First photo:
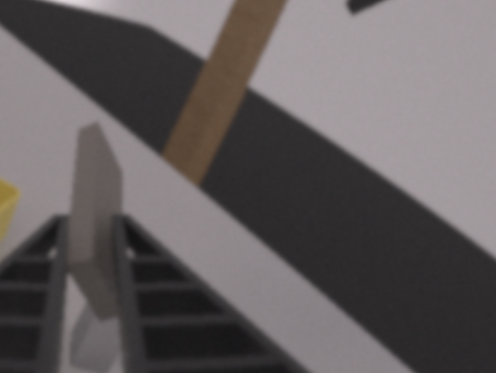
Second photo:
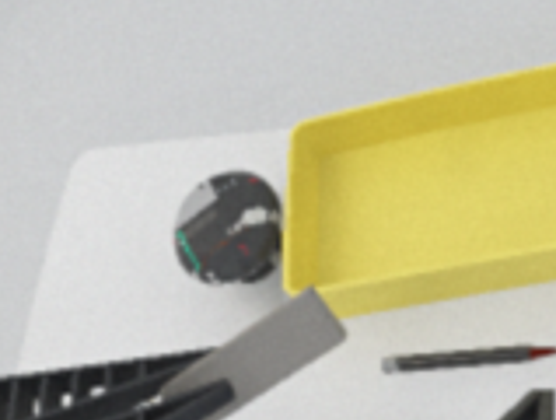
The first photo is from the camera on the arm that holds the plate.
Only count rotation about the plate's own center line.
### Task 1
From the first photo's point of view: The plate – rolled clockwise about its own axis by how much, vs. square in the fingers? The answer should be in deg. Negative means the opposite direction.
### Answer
-24
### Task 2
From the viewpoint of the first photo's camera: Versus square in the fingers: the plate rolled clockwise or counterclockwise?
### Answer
Counterclockwise
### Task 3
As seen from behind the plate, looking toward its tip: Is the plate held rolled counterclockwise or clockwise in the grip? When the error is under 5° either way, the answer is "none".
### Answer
Counterclockwise
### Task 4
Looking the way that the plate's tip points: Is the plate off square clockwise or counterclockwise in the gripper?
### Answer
Counterclockwise
